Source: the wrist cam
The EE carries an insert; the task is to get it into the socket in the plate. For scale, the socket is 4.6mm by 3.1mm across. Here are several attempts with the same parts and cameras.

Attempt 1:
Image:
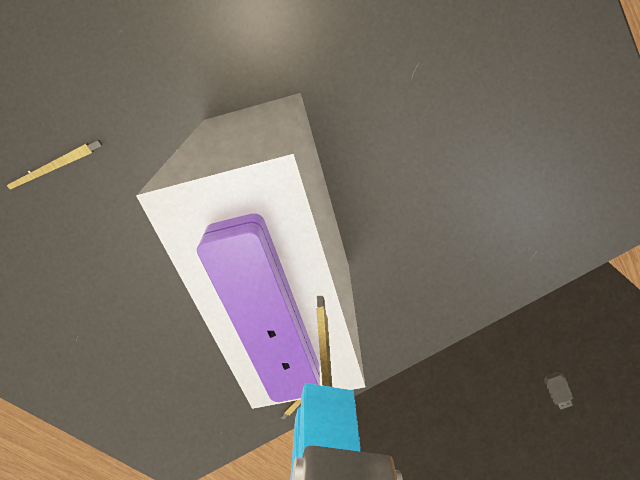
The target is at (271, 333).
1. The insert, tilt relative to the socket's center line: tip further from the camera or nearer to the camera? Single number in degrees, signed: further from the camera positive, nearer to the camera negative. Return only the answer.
-3

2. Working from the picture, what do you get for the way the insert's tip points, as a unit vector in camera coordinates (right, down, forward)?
[-0.05, -0.56, 0.83]

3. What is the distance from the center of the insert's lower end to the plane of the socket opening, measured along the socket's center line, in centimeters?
0.1

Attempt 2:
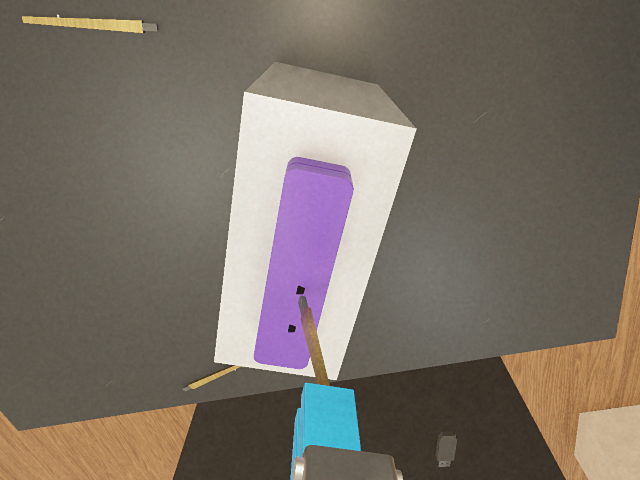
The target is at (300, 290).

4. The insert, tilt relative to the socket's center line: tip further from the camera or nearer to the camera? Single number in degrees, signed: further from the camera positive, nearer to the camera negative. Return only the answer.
-5

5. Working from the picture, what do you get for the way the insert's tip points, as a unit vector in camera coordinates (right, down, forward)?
[-0.21, -0.56, 0.80]

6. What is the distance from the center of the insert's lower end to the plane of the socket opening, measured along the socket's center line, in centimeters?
0.3

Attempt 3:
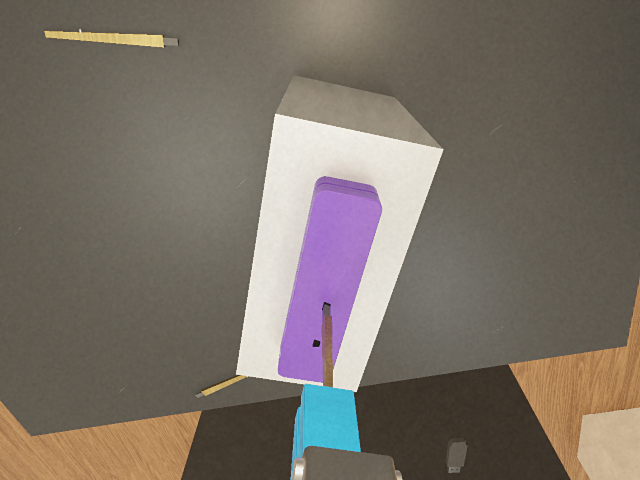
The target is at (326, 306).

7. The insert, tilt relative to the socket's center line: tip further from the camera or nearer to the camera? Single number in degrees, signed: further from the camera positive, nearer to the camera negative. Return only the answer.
0

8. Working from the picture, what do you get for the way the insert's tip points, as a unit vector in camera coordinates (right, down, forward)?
[0.00, -0.48, 0.88]

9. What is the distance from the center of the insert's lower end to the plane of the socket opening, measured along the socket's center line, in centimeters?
0.1

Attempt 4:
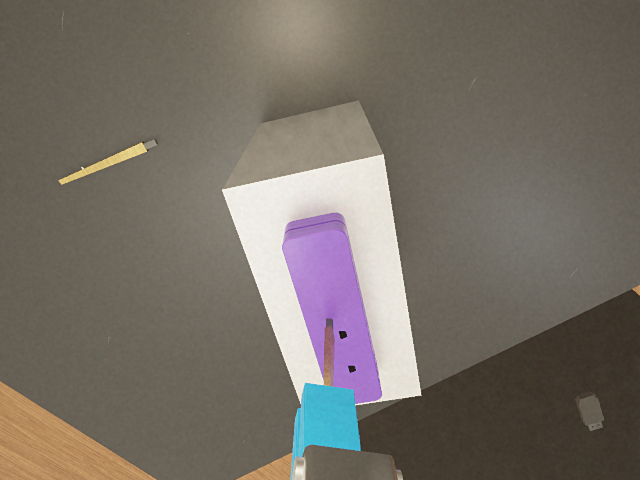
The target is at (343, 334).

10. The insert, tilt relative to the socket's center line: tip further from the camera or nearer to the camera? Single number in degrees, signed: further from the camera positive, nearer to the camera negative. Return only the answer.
7

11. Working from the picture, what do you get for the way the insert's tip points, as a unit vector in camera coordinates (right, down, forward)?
[0.04, -0.37, 0.93]

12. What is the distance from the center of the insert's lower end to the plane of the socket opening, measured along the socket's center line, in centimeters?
0.0

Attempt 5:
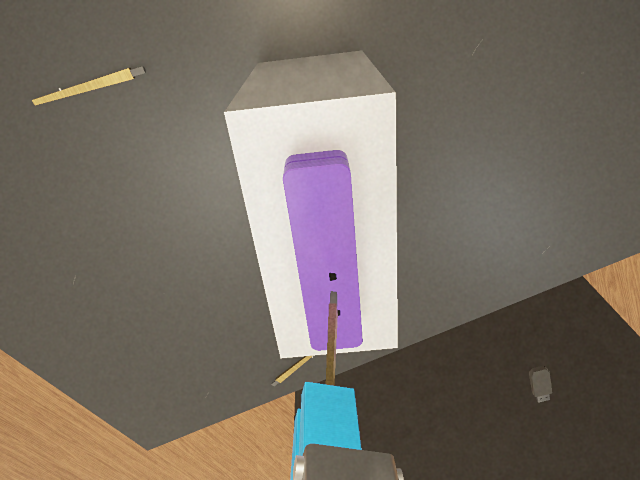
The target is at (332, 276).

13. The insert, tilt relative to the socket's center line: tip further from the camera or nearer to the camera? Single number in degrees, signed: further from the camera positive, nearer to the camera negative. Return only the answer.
-4

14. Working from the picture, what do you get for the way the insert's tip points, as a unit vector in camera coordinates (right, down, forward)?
[0.06, -0.59, 0.80]

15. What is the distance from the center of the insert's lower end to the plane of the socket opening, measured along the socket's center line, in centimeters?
1.2

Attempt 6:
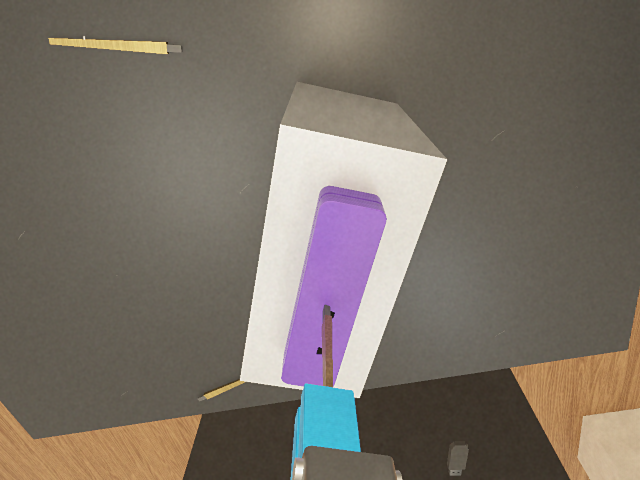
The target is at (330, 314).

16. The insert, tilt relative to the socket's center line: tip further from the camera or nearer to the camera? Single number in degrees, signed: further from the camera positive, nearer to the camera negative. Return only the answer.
0

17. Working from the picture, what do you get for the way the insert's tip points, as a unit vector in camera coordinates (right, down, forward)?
[0.00, -0.48, 0.88]

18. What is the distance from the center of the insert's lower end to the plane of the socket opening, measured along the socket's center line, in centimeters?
0.0

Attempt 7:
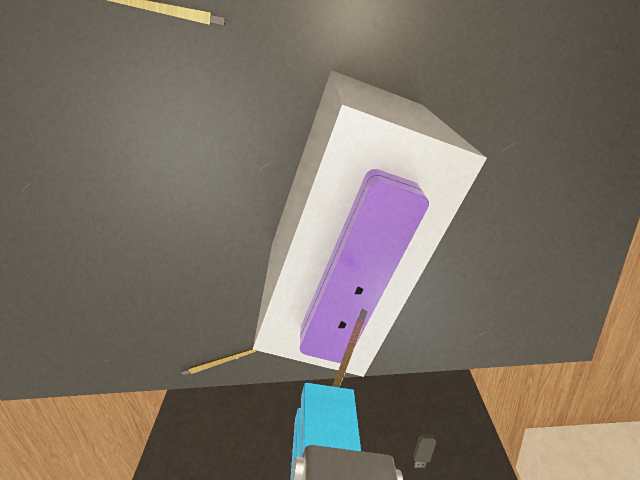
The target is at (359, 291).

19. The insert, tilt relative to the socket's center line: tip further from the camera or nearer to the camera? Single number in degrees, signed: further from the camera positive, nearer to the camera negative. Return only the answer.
4

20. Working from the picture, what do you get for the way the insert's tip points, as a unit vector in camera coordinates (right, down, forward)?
[0.32, -0.45, 0.84]

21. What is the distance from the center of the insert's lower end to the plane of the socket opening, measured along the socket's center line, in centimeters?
1.6

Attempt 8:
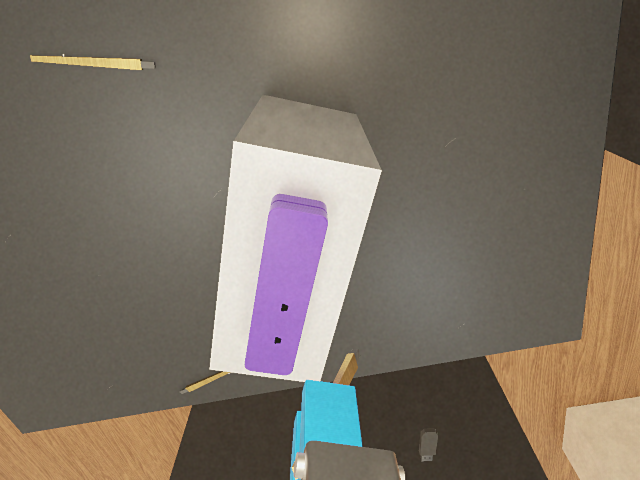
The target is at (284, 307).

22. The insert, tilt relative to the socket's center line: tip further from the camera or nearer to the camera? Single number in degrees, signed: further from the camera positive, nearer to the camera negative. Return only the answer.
22

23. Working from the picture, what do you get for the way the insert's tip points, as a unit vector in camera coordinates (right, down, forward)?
[0.28, -0.12, 0.95]

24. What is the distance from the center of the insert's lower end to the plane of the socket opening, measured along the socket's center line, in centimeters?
2.5
